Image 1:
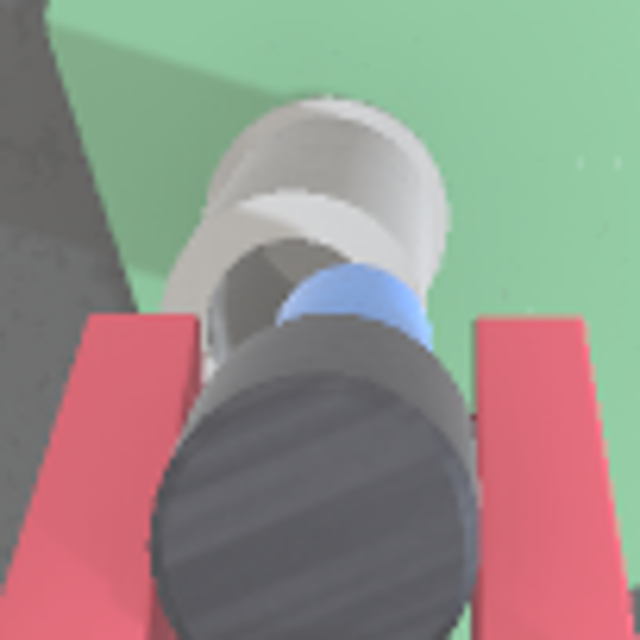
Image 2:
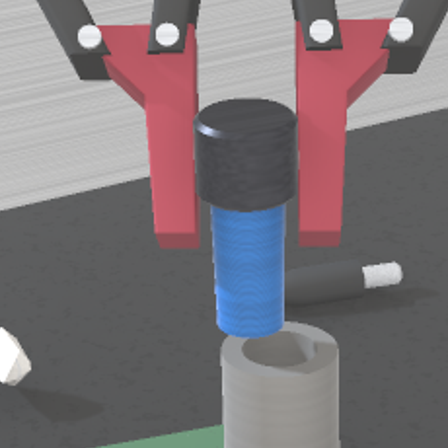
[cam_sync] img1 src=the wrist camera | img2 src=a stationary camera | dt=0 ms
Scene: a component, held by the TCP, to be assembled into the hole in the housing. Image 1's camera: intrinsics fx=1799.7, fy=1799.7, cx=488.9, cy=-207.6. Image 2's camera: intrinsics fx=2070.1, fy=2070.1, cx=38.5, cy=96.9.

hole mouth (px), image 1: (292, 325)
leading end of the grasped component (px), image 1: (352, 342)
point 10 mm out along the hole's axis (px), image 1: (282, 358)
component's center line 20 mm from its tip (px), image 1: (338, 418)
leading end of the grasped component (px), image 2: (250, 322)
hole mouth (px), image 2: (279, 348)
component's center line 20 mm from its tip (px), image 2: (248, 230)
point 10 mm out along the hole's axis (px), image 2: (278, 303)
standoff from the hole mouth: 0.60 cm
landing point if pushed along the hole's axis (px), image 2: (251, 349)
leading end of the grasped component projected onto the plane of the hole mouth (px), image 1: (356, 323)

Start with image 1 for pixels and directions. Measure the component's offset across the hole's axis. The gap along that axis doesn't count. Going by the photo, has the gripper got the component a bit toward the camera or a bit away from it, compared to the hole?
A bit toward the camera, 1.4 mm.
